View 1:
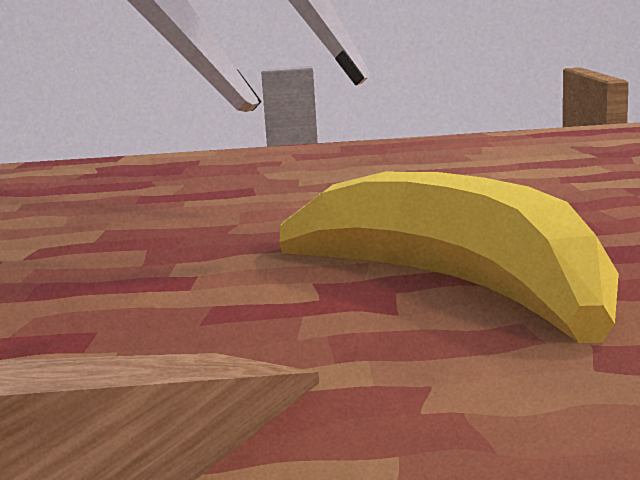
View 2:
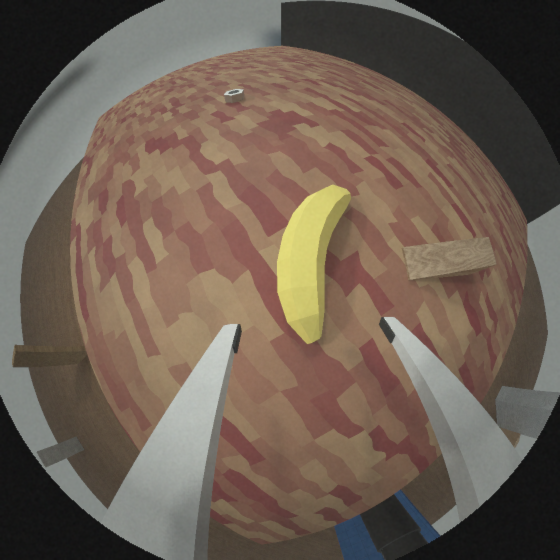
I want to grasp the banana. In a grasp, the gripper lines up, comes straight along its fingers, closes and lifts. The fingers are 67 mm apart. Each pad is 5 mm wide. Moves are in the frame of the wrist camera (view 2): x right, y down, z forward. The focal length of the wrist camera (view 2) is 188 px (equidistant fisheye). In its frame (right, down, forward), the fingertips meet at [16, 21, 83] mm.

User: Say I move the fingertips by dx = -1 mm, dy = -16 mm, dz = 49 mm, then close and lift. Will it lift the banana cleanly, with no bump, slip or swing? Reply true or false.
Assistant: true
